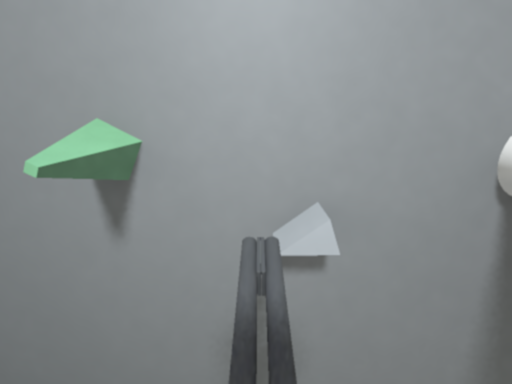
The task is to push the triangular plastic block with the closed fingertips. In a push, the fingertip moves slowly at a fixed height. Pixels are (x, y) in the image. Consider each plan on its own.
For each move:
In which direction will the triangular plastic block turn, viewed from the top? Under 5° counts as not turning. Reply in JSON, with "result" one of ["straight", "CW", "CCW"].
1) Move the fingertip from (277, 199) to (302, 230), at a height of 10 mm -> {"result": "CCW"}
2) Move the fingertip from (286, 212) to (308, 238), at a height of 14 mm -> {"result": "CCW"}
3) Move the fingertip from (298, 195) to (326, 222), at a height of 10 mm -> {"result": "CW"}
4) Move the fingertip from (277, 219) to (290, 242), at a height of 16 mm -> {"result": "CCW"}
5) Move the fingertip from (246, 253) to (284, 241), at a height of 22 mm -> {"result": "straight"}
